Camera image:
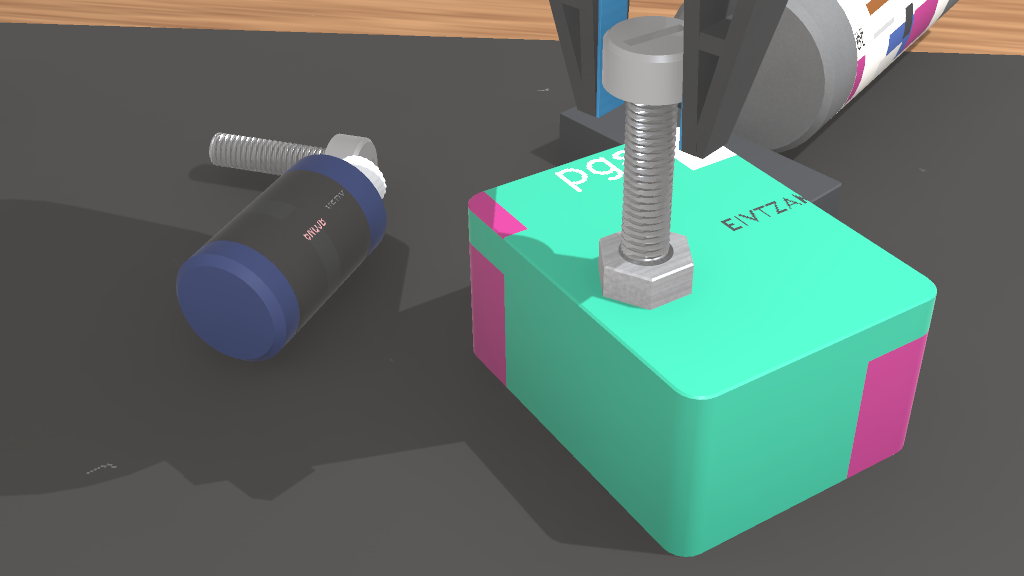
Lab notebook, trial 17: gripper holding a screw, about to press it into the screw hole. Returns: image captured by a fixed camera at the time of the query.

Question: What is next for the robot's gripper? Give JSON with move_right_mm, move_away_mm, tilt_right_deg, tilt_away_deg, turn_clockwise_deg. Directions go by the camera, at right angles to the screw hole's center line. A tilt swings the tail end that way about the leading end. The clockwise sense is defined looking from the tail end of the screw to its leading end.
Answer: {"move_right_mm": 0.2, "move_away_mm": 0.0, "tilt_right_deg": 0, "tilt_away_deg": 0, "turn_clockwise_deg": 0}
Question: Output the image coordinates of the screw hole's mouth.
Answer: (646, 250)
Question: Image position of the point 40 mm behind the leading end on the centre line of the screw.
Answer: (653, 69)
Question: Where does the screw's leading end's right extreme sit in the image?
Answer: (668, 250)
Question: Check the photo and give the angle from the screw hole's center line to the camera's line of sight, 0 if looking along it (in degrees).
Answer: 56°
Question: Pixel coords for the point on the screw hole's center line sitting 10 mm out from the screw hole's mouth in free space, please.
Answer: (648, 208)
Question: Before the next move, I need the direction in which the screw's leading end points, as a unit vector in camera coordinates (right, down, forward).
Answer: [0.02, 0.81, 0.58]
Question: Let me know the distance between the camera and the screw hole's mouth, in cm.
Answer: 26.6 cm
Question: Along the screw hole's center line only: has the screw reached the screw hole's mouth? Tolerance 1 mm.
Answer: yes
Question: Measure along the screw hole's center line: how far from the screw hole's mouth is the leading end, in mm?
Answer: 0.2 mm
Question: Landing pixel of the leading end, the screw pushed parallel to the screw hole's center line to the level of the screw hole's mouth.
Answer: (644, 250)
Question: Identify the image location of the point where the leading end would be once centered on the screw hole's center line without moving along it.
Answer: (646, 249)
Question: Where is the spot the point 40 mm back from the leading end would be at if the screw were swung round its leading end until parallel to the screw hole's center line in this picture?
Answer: (655, 69)
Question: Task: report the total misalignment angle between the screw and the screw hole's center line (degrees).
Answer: 0°
